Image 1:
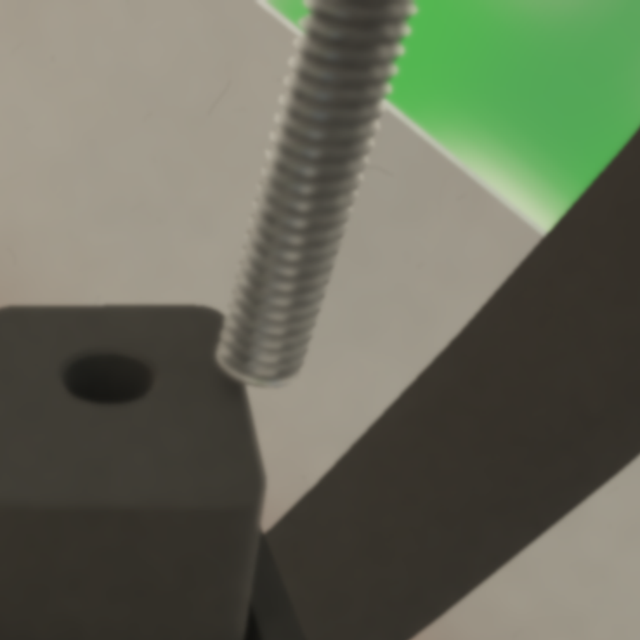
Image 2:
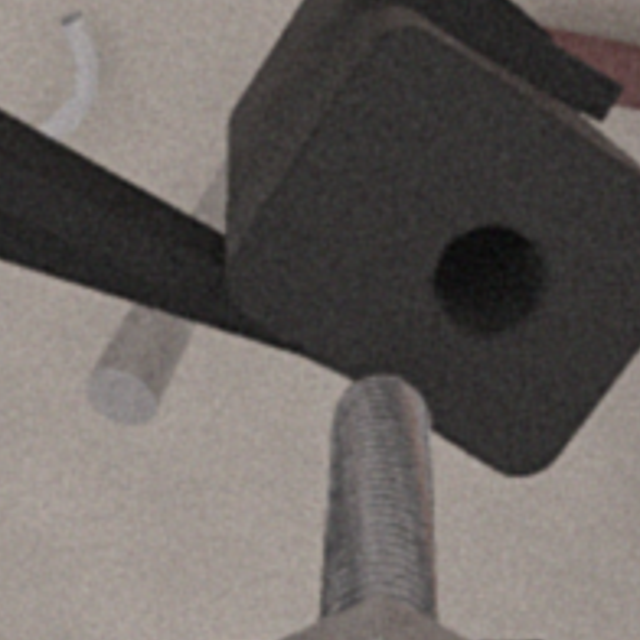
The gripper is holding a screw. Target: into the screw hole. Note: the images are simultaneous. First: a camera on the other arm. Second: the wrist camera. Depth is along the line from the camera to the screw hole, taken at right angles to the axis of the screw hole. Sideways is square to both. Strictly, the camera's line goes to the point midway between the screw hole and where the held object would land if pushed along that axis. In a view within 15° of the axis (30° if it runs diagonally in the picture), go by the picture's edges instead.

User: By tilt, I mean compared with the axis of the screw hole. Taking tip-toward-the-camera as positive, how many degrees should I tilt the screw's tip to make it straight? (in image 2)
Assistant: -3.6 degrees
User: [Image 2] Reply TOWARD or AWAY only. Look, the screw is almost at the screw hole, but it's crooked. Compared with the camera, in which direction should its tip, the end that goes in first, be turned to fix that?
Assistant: AWAY
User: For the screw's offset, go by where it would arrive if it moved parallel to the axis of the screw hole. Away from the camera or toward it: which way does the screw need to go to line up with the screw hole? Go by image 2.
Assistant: toward
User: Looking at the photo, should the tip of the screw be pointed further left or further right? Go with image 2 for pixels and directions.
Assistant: It should be pointed further left.
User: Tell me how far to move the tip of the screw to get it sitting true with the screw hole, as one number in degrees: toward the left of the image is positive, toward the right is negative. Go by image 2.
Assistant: 6.1°
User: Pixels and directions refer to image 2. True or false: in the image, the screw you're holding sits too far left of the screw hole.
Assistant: True
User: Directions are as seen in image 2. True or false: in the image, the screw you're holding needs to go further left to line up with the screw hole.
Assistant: False
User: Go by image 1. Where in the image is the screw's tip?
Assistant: x=257, y=365
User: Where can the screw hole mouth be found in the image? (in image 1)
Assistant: x=108, y=374
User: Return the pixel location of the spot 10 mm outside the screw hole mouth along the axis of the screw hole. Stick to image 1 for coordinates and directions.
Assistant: x=110, y=281
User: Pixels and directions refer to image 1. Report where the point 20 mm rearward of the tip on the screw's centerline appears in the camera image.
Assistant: x=316, y=158
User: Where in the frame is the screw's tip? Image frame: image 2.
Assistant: x=380, y=418
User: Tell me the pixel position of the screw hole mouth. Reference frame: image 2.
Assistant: x=489, y=281
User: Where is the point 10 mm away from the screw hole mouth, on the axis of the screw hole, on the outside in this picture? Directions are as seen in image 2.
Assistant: x=506, y=312
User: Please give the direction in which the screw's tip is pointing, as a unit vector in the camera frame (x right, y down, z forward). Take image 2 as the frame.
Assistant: [0.09, -0.47, 0.88]
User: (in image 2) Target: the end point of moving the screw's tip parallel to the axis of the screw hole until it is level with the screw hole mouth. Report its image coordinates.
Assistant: x=379, y=411
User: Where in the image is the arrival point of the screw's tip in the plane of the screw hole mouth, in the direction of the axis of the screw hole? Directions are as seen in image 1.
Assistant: x=254, y=381
